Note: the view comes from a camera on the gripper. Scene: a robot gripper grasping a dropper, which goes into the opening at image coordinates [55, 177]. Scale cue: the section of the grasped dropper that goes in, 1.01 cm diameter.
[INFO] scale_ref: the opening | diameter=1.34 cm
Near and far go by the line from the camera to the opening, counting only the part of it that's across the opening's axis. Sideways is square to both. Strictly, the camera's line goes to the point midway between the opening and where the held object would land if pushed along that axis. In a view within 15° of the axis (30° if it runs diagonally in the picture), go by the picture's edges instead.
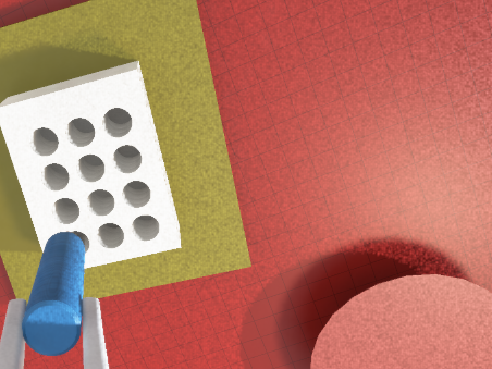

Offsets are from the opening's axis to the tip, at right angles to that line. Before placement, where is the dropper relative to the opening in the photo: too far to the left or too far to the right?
It's too far to the right.
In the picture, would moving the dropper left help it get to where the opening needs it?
Yes
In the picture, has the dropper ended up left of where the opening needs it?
No
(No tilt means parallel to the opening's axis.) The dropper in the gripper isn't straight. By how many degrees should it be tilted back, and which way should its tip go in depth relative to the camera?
11°, tip toward the camera
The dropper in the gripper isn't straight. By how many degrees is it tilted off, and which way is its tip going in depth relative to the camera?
11°, tip away from the camera
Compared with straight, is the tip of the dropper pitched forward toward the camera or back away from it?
The tip is pitched back away from the camera.
